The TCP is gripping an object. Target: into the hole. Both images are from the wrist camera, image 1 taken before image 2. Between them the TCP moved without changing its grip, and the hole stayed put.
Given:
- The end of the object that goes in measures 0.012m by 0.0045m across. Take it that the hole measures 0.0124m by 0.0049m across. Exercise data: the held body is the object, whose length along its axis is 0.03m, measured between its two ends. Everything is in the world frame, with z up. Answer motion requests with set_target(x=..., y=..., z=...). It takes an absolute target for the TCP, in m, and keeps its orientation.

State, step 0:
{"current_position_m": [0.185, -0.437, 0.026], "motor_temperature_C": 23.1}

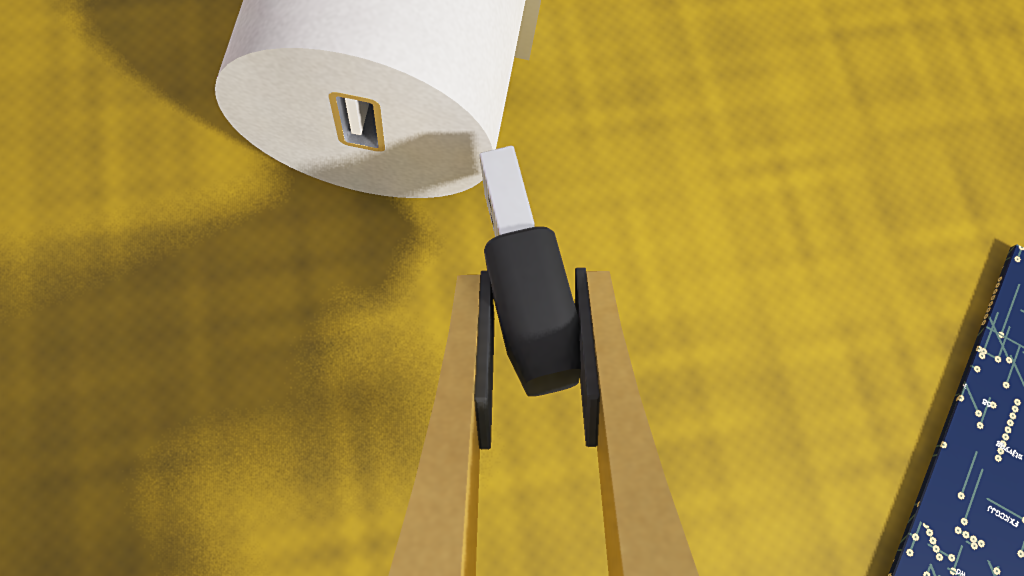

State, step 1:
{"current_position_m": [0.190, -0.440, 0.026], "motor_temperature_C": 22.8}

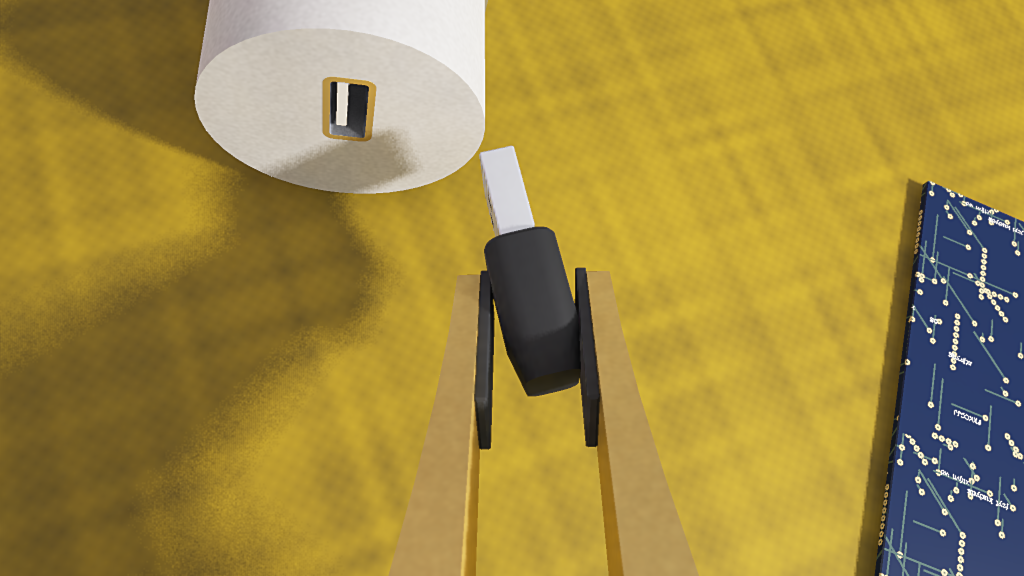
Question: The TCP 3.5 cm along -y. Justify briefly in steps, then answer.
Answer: Now at [0.190, -0.440, 0.026]
Move by [0.000, -0.035, 0.000]
x: 0.190 + 0.000 = 0.190
y: -0.440 - 0.035 = -0.475
z: 0.026 + 0.000 = 0.026
Answer: set_target(x=0.190, y=-0.475, z=0.026)

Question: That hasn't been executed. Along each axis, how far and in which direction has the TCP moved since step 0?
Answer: [0.005, -0.003, 0.000]
